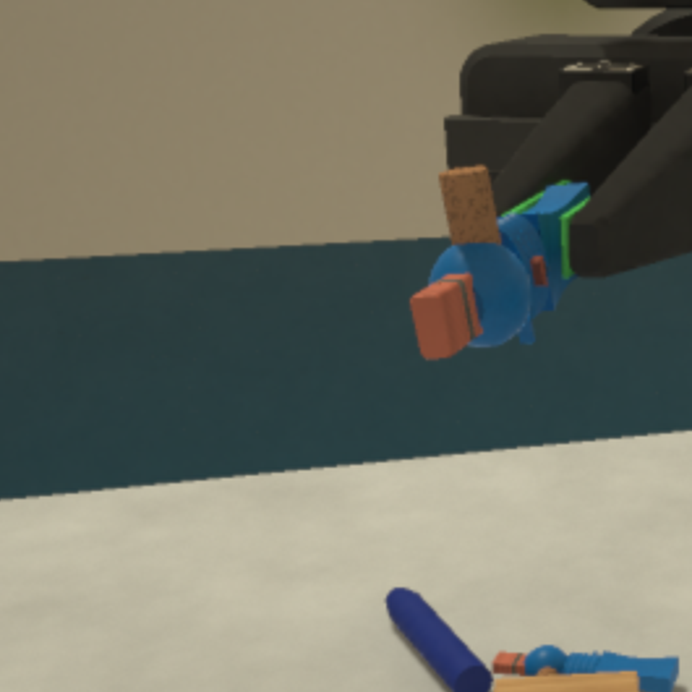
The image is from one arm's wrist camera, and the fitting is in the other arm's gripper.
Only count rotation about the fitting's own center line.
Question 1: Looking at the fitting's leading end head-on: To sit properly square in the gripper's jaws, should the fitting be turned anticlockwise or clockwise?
Clockwise
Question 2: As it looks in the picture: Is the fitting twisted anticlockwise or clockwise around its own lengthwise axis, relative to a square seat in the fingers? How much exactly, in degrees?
Anticlockwise, 7°
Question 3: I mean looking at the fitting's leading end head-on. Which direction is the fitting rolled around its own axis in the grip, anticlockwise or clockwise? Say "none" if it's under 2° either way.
Anticlockwise
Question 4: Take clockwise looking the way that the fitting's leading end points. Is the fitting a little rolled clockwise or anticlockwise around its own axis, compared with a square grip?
Clockwise
